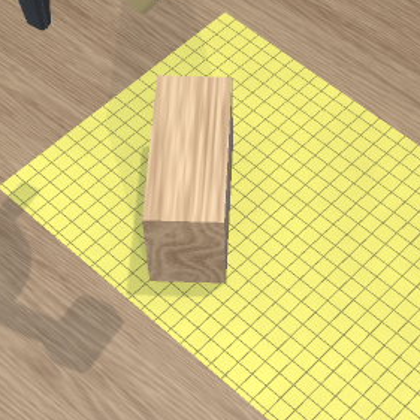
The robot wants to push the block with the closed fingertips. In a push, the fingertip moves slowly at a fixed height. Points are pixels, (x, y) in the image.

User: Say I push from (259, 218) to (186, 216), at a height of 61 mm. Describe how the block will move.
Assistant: It slides, and turns clockwise by about 20° (seen from above).
